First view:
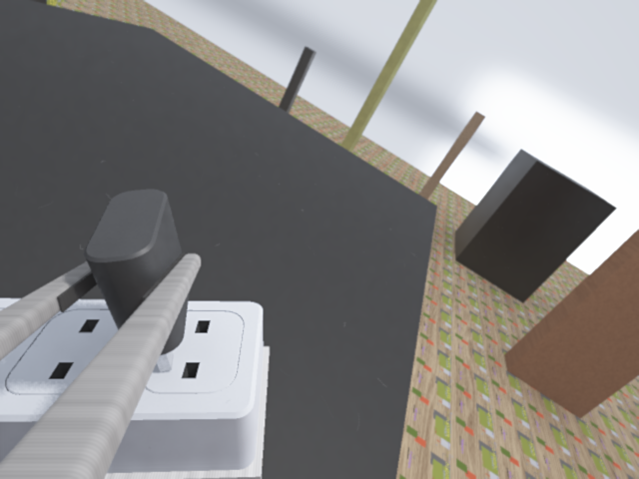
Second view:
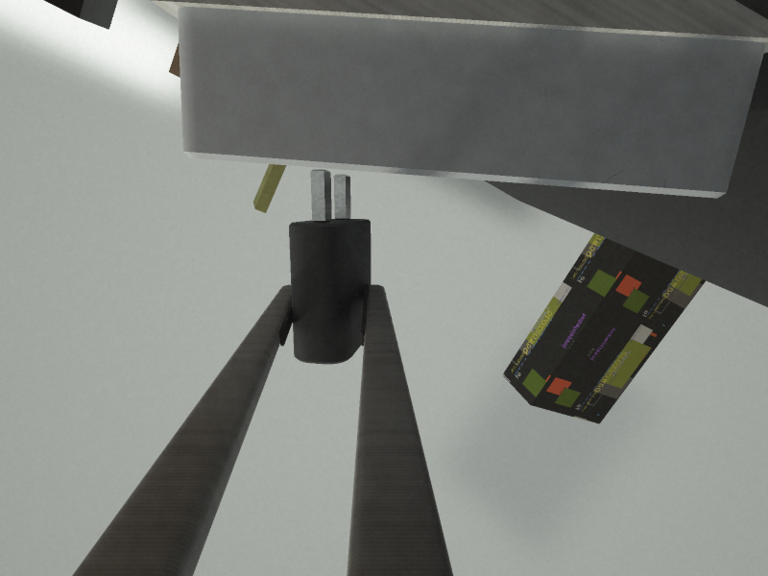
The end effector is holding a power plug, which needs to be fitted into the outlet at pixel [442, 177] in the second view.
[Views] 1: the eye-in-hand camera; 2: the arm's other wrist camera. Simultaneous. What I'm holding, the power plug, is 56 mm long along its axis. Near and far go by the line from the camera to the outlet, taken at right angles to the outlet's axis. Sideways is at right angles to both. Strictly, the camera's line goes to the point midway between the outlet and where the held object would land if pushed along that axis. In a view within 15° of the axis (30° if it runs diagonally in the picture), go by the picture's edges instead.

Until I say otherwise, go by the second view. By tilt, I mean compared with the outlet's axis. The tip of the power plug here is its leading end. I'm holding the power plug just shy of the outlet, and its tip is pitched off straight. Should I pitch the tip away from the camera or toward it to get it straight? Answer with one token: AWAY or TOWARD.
TOWARD
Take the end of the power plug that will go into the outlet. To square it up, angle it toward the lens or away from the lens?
Toward the lens
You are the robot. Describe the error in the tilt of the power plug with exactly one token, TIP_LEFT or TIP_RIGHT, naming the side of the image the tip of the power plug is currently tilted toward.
TIP_LEFT
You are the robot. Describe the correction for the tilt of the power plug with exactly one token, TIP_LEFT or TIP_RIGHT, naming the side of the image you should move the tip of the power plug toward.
TIP_RIGHT
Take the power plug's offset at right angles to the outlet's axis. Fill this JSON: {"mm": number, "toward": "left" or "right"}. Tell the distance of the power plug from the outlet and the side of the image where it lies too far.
{"mm": 34, "toward": "left"}
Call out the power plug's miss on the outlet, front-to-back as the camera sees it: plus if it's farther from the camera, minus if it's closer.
+4 mm
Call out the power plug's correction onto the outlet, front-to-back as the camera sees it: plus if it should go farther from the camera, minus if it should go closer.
-4 mm
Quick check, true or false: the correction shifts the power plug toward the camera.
True
